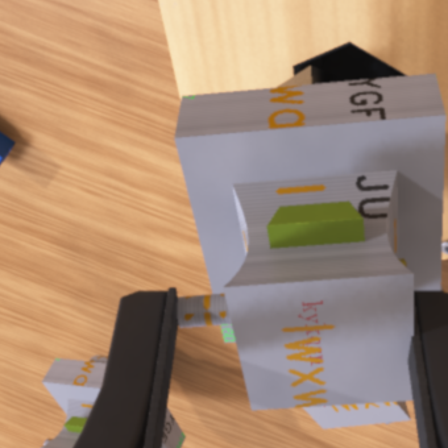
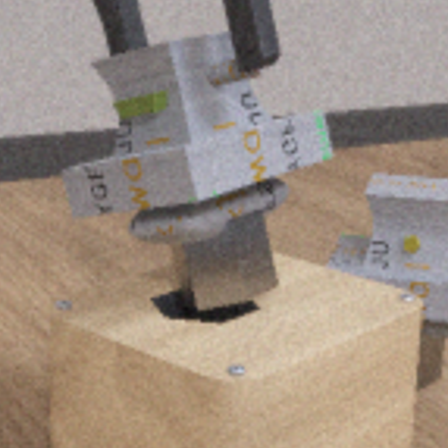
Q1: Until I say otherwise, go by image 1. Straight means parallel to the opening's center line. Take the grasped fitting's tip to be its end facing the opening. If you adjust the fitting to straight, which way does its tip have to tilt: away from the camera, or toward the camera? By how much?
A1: Toward the camera, 9 degrees
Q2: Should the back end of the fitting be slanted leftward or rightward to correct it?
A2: It should be slanted leftward.
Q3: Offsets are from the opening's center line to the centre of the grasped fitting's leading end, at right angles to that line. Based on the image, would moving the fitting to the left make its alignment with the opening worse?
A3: Yes
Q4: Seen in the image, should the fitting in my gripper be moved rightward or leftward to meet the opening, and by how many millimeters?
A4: Rightward, 6 mm
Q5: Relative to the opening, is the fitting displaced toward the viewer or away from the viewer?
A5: Away from the viewer
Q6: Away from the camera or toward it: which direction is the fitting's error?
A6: Away from the camera.
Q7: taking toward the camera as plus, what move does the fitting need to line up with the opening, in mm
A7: +4 mm
